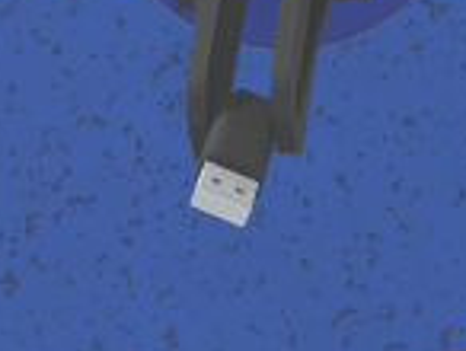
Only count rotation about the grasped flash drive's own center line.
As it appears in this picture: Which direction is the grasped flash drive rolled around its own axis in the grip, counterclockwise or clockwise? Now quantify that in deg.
Clockwise, 29°
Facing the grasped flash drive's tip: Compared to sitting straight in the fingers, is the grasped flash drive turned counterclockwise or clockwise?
Clockwise
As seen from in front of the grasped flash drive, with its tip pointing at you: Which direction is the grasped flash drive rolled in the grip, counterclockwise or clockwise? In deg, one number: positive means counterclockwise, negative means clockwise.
-29
